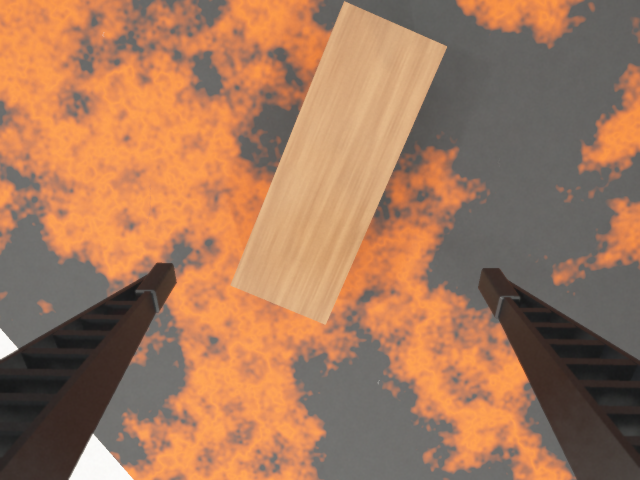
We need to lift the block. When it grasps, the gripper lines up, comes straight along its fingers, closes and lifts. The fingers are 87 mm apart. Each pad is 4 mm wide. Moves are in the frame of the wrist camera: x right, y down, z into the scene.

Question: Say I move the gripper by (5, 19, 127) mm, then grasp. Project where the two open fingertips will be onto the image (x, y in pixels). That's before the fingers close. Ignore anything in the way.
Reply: (258, 288) and (404, 290)

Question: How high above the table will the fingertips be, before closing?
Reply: 6 mm

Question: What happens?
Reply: It slips out as the fingers close.
